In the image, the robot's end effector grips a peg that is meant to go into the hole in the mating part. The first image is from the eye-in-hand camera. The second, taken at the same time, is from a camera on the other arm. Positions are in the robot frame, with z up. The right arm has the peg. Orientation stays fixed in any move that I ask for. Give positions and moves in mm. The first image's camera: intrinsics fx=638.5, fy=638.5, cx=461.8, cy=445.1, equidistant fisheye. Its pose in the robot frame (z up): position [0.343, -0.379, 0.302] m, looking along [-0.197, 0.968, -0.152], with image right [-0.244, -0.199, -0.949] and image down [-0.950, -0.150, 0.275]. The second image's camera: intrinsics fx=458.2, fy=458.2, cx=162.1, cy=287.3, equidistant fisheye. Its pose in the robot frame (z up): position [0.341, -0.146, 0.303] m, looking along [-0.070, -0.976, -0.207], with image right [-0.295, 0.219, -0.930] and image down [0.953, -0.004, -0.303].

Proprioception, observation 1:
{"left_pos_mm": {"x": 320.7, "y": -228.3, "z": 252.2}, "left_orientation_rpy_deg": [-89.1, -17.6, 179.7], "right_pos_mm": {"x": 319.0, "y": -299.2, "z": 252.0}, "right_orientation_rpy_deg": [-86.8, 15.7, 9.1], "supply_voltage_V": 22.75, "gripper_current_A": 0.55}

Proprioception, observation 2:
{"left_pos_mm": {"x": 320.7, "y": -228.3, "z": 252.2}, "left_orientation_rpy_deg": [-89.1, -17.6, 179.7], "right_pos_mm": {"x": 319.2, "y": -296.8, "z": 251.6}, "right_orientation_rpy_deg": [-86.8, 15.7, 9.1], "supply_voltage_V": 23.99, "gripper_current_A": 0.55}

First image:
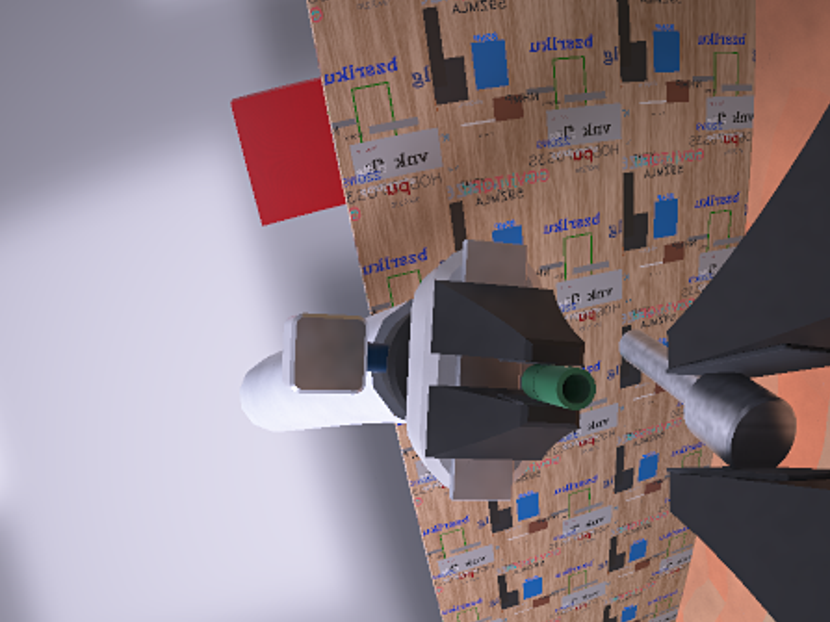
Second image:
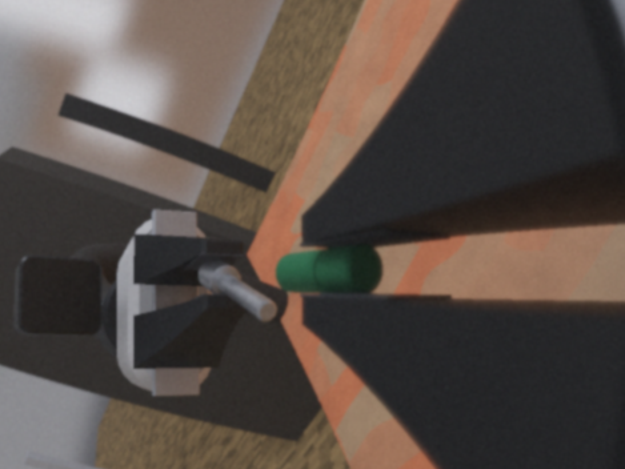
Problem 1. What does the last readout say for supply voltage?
23.99 V

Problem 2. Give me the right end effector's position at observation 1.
{"x": 319.0, "y": -299.2, "z": 252.0}
